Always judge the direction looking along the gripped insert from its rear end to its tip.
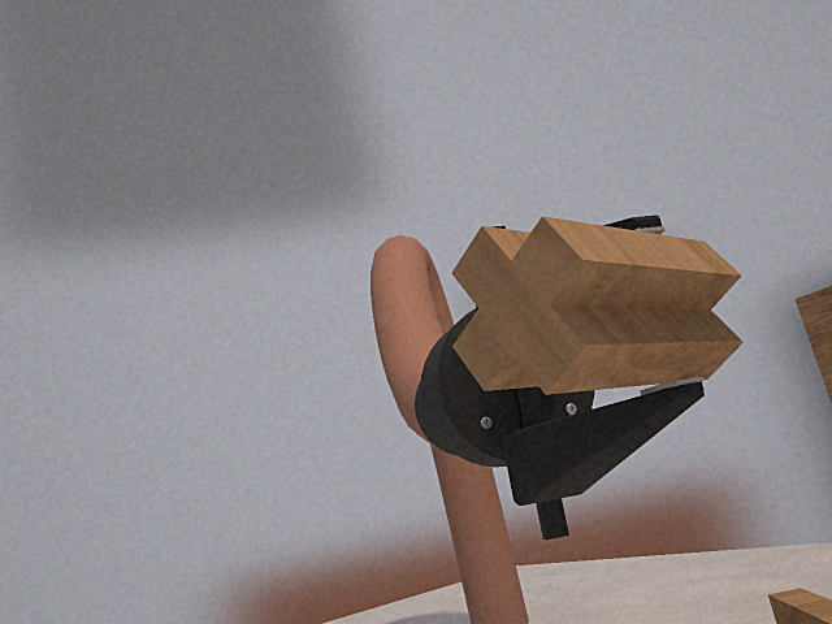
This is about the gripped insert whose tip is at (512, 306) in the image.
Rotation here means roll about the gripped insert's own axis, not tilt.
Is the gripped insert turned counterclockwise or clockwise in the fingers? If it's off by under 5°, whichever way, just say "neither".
Clockwise
